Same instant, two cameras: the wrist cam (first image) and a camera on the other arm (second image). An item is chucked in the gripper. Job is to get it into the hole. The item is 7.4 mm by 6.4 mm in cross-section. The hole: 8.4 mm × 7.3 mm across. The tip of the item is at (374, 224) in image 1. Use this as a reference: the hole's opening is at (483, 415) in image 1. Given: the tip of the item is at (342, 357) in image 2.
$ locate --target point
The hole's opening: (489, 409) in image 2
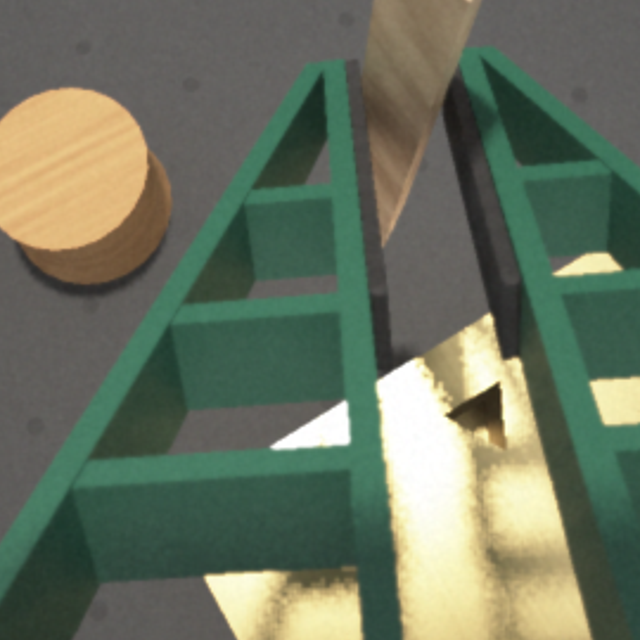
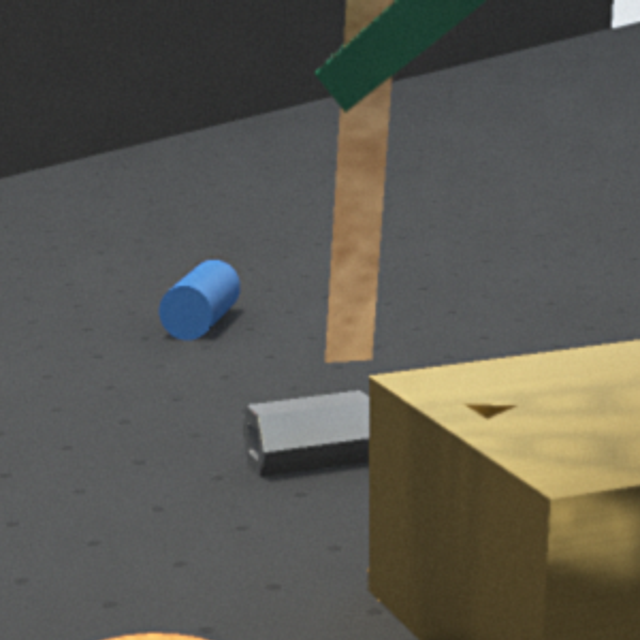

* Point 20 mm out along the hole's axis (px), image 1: (503, 390)
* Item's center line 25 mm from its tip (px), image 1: (391, 164)
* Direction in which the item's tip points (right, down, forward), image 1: [0.03, 0.27, 0.96]
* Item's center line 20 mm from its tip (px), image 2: (351, 216)
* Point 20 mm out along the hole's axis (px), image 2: (494, 277)
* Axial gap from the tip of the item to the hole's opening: 11.1 mm
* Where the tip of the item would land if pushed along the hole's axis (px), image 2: (342, 430)
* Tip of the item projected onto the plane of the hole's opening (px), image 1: (373, 249)
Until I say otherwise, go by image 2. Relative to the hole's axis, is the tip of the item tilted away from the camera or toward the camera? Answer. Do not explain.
Toward
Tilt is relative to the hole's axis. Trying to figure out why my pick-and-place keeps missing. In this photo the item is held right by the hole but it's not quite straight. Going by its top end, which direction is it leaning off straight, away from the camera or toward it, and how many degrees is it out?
Away from the camera, 3°
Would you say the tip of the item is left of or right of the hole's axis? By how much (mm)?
21.8 mm left
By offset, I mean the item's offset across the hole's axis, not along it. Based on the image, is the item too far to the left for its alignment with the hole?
Yes
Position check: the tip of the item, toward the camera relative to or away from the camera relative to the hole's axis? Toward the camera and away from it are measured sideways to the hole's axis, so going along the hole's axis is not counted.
Toward
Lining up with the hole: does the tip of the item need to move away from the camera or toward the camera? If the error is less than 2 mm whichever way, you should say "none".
Away
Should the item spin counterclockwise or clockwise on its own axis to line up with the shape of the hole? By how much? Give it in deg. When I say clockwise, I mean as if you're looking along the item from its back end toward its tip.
27 deg counterclockwise
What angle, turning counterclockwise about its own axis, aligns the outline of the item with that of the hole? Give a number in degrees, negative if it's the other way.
27
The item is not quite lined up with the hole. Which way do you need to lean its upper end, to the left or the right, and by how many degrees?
To the left, 4°
